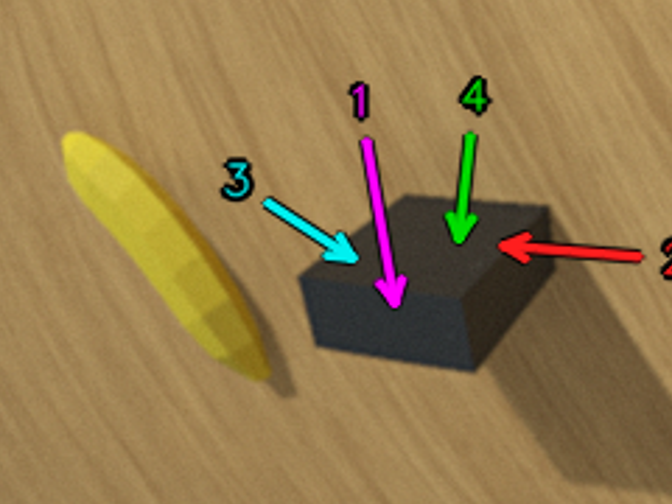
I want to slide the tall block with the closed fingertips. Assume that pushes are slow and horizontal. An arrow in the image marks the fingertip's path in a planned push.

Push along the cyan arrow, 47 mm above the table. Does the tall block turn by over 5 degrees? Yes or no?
No
